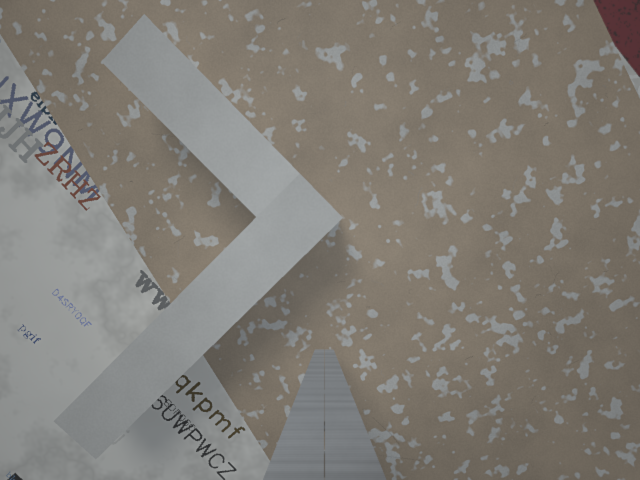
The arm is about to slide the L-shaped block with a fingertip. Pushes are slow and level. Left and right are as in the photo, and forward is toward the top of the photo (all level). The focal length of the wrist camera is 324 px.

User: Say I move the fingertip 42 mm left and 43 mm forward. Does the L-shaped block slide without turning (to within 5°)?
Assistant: Yes

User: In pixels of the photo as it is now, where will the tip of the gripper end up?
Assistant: (232, 265)
